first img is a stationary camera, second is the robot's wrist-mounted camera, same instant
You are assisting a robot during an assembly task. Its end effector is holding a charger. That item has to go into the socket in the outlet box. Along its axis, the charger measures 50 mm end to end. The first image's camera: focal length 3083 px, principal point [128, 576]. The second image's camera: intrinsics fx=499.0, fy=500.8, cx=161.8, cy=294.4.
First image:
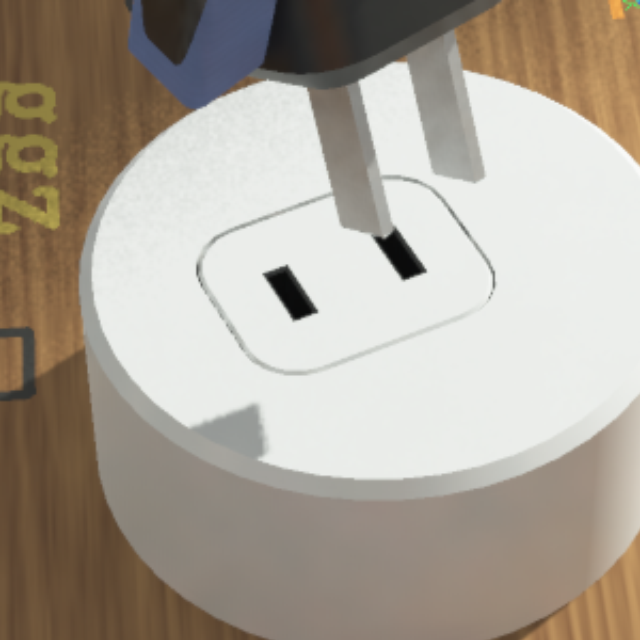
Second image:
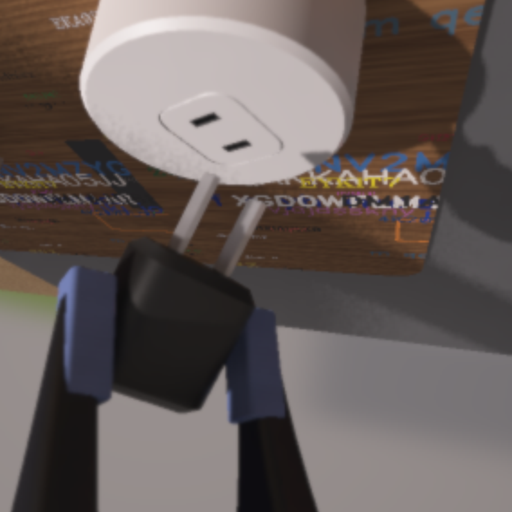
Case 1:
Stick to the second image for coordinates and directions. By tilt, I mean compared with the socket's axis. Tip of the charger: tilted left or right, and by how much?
Right by 17.0°
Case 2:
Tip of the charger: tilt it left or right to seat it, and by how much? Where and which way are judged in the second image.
Left by 17.0°
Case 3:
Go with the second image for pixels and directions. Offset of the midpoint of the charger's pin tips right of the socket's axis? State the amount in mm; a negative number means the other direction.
6
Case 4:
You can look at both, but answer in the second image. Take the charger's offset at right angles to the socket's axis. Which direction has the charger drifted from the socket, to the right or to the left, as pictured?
It has drifted to the right.
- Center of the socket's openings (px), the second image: [221, 133]
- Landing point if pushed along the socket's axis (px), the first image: [412, 326]
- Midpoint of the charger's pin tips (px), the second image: [235, 187]
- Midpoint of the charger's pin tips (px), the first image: [414, 204]
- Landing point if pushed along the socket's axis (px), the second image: [248, 116]
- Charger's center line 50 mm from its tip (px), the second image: [135, 385]
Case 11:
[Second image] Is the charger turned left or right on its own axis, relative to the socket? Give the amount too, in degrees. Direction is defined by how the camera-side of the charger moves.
Left, 18.2 degrees
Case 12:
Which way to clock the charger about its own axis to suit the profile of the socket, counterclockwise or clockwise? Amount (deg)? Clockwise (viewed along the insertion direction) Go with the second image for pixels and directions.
Clockwise, 18.2 degrees
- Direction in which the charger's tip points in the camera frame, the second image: [0.45, -0.88, -0.13]
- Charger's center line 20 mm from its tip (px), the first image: [370, 16]
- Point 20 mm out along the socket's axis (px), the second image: [207, 209]
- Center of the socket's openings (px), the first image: [344, 272]
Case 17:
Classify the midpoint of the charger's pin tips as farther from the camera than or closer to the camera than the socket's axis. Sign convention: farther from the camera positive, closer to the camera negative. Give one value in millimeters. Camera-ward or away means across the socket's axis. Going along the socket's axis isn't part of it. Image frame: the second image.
-9
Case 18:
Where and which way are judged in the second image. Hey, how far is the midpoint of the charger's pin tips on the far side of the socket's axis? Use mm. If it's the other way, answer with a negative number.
-9
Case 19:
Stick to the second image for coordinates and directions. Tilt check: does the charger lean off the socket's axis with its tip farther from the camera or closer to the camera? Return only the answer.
Closer
